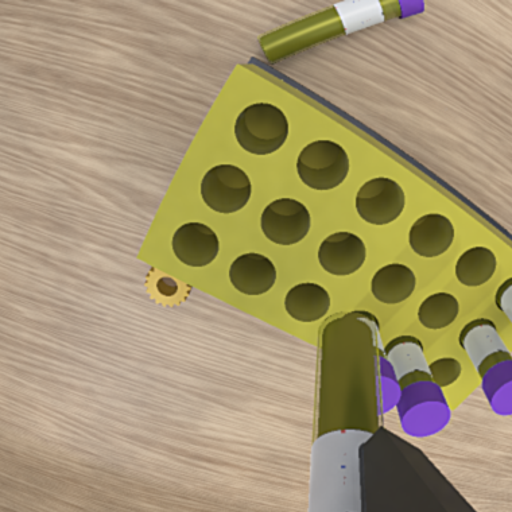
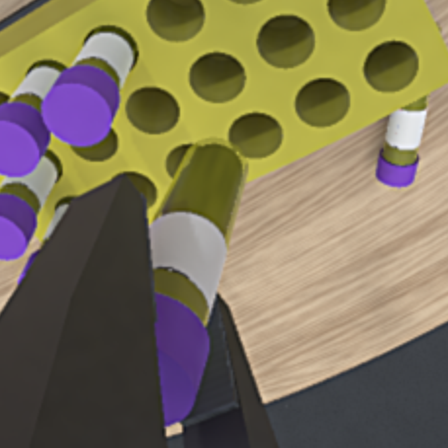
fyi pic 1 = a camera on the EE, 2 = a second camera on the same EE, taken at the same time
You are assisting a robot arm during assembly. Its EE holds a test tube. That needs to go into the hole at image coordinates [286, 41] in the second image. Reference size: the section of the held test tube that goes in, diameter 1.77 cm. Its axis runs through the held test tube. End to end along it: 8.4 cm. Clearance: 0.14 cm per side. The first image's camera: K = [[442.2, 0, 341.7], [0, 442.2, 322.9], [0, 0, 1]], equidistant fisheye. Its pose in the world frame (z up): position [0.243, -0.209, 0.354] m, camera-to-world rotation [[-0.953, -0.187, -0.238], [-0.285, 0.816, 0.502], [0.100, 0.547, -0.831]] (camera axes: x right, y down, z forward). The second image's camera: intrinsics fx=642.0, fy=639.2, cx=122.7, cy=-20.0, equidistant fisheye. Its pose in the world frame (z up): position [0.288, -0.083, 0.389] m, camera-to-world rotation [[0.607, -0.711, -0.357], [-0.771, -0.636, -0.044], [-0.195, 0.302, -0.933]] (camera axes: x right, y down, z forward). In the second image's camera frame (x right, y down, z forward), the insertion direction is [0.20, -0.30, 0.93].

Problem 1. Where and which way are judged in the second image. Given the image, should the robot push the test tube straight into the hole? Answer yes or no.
No. Tilt the test tube's rear end 5° to the right and 9° further from the camera, pivoting on its tip. Move the test tube 20.3 mm to the right and 10.8 mm nearer to the camera. Then slide it straight in.
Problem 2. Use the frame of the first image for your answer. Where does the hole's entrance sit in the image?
x=285, y=222
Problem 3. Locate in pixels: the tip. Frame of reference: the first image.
x=347, y=331
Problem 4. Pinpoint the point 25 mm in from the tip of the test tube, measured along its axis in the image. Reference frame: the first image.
x=348, y=396
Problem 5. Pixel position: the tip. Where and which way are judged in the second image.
x=216, y=166
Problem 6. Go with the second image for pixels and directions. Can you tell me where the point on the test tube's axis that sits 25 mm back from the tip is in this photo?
x=199, y=211
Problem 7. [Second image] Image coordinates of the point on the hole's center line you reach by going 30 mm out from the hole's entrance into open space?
x=289, y=80
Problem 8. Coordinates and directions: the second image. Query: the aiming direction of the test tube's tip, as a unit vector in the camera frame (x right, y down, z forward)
[0.29, -0.15, 0.95]
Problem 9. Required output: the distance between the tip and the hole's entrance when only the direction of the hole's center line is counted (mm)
60.5
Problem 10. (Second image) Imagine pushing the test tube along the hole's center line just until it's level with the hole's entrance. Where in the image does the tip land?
x=227, y=69
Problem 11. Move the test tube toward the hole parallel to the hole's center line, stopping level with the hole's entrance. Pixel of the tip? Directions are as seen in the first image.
x=331, y=250
